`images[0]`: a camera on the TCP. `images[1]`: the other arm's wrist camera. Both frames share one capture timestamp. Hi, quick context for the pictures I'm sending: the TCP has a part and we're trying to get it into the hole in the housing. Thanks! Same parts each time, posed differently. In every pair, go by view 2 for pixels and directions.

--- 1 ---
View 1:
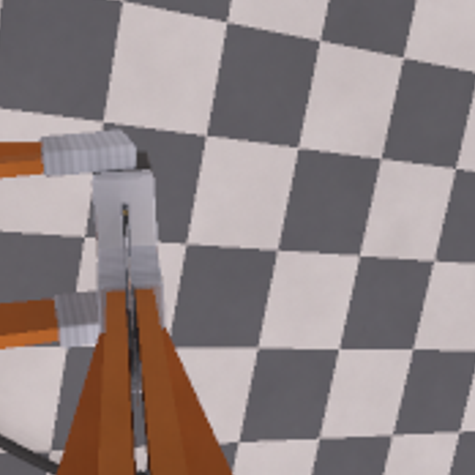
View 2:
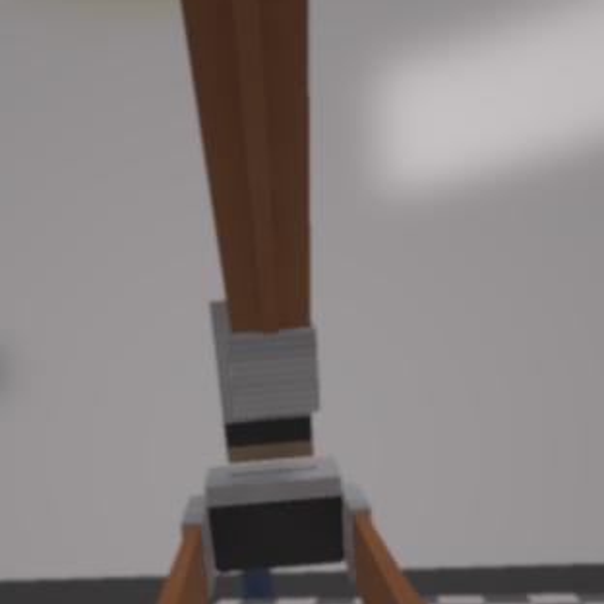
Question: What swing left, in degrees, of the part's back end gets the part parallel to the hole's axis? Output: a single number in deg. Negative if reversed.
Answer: 0.0
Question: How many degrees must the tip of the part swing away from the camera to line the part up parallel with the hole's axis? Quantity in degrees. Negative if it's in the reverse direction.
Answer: 0.0
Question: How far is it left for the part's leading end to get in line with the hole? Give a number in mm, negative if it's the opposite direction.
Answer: 0.0
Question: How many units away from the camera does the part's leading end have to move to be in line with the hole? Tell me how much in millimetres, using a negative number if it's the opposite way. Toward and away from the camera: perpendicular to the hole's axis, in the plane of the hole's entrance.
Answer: 0.0
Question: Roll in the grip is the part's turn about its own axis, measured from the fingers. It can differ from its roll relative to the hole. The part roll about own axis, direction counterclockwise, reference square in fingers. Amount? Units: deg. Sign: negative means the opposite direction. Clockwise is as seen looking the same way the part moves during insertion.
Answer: 0.0
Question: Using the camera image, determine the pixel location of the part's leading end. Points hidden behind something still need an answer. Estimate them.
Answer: [270, 459]

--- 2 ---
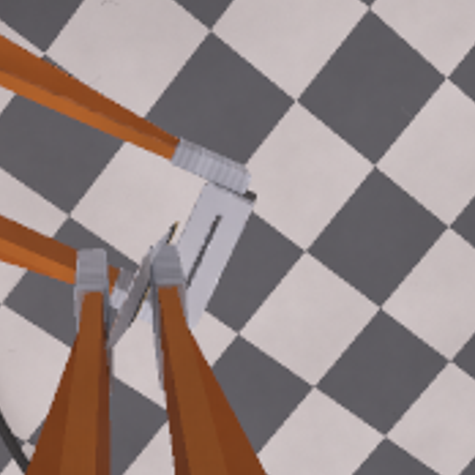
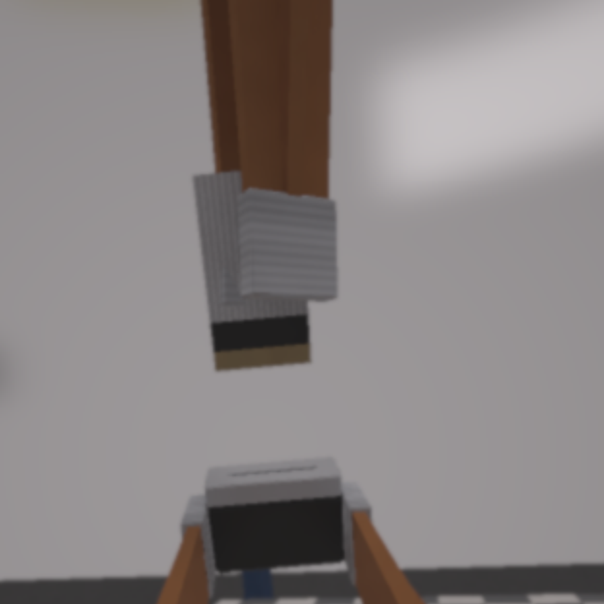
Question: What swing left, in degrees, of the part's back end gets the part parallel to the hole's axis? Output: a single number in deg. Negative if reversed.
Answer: 0.0
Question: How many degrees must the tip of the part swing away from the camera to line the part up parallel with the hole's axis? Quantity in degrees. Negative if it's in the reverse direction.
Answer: 0.0
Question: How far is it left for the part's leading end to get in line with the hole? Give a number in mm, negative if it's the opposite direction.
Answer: 0.1
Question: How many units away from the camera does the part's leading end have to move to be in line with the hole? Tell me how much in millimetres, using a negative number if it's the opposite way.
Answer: 5.8
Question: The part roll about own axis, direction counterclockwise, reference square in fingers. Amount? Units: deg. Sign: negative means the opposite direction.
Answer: -27.3
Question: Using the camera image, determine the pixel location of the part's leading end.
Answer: [263, 366]
